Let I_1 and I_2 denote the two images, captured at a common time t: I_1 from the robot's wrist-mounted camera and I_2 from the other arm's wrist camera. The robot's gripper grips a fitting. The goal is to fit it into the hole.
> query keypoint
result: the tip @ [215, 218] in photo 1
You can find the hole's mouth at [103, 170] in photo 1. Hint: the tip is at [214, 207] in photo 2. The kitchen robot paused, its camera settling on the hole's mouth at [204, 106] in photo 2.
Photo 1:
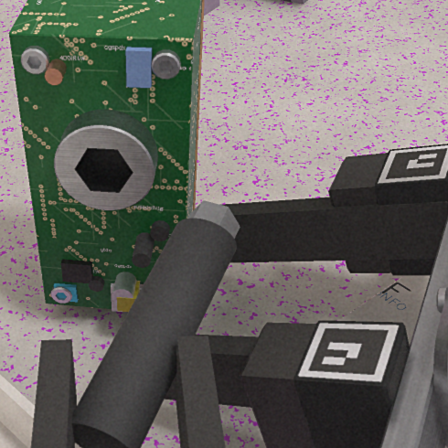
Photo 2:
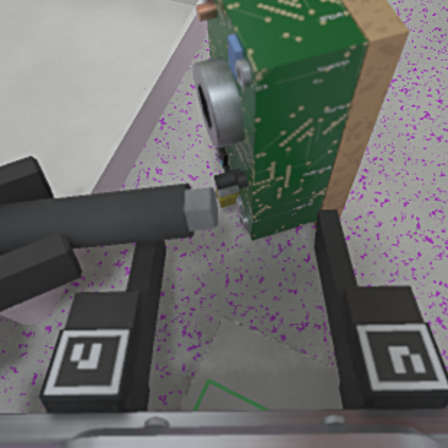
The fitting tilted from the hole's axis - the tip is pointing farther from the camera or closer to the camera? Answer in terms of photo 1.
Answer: Closer
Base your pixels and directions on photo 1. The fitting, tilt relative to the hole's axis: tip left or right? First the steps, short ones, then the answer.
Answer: Tip at [215, 218]
50 mm back along its center line: [123, 397]
If it were straight, that would be at [197, 390]
The difference has a component of 69.3 px left
At about 5.42 px/mm, that's 69.3 / 5.42 = 12.8 mm
Its tail end leans asin(12.8 / 50) = 15° that way, so its tip points right
So: Right
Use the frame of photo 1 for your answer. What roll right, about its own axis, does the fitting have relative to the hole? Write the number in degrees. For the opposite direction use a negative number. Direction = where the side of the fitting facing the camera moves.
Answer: 0
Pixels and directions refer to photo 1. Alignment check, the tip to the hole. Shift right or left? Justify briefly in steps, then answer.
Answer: Tip at [215, 218], hole at [103, 170]
Gap along the axis ≈ 5.8 mm
Pushed straight in, it lands at [217, 203]
Its miss has a component of 117.7 px right
Scale that way ≈ 4.36 px/mm
Offset = 117.7 / 4.36 = 27.0 mm
So: Left
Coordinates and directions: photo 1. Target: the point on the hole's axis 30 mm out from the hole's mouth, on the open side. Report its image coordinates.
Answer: [79, 255]
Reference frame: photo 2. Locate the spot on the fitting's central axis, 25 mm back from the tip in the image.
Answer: [120, 217]
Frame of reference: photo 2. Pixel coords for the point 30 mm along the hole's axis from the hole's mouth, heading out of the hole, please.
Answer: [94, 136]
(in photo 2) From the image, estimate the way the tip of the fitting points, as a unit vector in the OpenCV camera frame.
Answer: [0.98, -0.11, -0.16]
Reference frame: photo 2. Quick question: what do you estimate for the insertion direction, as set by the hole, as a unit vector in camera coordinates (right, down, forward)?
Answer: [0.95, -0.28, 0.12]
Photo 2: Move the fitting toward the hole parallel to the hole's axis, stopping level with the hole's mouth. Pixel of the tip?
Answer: [235, 200]
